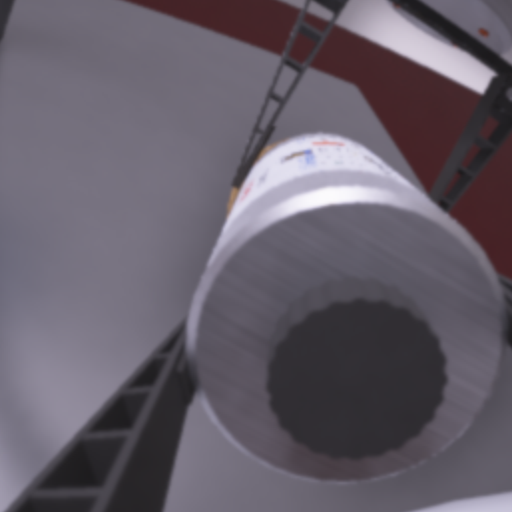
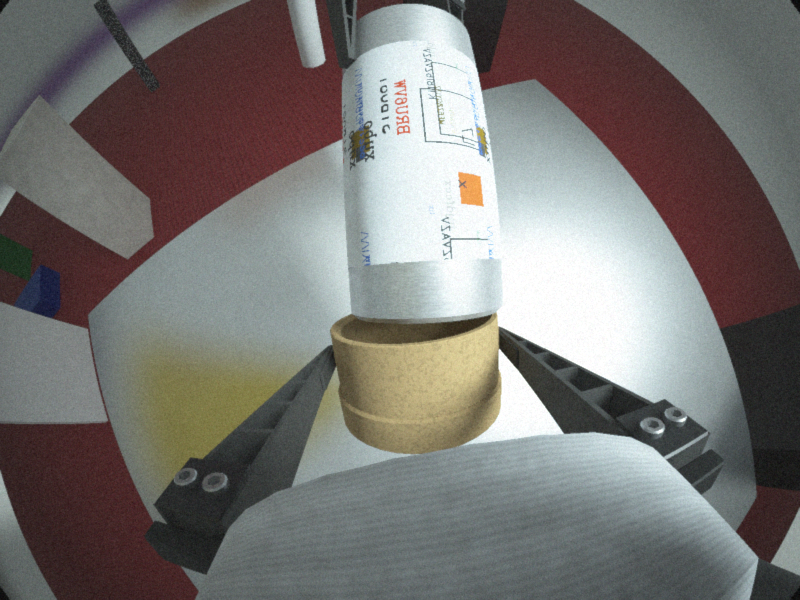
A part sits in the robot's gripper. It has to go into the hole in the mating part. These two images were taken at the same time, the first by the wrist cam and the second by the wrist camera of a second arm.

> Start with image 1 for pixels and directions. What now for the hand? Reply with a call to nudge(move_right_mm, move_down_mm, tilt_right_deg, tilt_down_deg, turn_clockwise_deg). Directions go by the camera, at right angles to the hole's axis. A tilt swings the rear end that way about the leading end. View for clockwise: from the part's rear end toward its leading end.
nudge(1.8, 9.0, 5, -4, 0)
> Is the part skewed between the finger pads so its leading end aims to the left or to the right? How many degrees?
0°
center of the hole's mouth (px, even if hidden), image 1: (321, 232)
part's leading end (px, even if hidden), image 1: (318, 212)
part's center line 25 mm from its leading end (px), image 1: (321, 226)
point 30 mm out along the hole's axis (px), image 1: (333, 246)
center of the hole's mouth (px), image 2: (413, 316)
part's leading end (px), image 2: (427, 311)
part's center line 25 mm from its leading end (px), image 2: (424, 252)
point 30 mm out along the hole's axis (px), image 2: (406, 249)
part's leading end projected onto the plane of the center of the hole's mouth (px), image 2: (428, 319)
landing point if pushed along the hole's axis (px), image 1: (317, 211)
